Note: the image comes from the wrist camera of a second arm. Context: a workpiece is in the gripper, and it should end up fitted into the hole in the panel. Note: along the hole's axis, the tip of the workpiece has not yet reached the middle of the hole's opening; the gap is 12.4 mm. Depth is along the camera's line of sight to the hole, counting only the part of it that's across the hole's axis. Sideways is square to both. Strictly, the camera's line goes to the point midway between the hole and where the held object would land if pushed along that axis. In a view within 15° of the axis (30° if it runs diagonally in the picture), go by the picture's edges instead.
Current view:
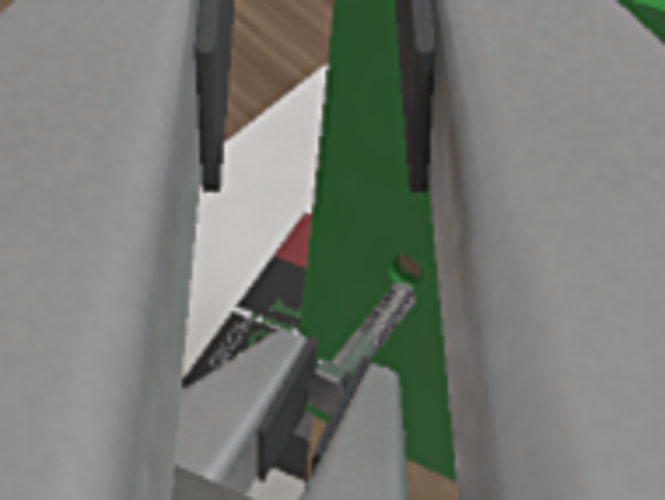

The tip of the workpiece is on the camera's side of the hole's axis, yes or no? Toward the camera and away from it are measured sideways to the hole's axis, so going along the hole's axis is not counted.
yes

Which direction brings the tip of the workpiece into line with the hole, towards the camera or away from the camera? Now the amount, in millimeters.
away, 7.8 mm

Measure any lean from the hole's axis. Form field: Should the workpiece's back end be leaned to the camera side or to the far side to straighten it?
The back end should be leaned 3° to the far side.

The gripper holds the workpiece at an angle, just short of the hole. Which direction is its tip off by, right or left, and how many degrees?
Right, 2 degrees
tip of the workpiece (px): (403, 294)
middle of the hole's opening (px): (404, 271)
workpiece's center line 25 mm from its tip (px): (325, 393)
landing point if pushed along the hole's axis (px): (435, 247)
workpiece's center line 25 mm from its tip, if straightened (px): (327, 404)
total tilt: 4 degrees
